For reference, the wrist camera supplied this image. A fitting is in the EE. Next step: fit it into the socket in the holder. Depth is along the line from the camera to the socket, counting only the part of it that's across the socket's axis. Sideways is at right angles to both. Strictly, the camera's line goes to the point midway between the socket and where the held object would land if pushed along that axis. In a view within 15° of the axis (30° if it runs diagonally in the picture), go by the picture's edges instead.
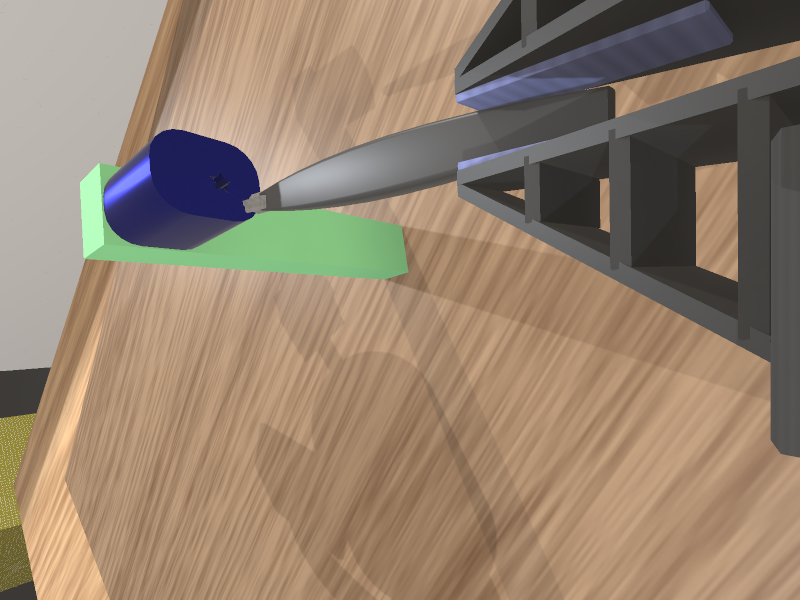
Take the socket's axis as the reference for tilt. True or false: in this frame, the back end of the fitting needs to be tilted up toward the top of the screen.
True
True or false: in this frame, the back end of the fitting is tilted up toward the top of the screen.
False
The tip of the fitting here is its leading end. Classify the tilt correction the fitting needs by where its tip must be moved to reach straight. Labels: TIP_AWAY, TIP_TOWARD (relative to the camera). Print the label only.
TIP_TOWARD
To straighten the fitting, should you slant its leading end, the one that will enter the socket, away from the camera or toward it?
toward
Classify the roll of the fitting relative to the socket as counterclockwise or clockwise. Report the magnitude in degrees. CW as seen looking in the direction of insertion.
Counterclockwise, 3°
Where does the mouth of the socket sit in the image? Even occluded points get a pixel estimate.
[221, 181]
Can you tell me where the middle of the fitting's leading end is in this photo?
[247, 206]
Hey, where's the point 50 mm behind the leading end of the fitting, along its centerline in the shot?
[413, 160]
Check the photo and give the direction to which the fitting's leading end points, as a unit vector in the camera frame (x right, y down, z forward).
[-0.69, -0.01, 0.72]
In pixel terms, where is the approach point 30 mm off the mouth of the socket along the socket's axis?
[305, 125]
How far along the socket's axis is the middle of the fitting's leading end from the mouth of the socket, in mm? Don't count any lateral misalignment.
8 mm
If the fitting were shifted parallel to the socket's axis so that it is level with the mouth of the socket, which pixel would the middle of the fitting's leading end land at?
[227, 217]
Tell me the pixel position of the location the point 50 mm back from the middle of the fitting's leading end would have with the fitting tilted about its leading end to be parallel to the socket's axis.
[434, 100]
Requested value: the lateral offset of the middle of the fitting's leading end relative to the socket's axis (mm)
8 mm
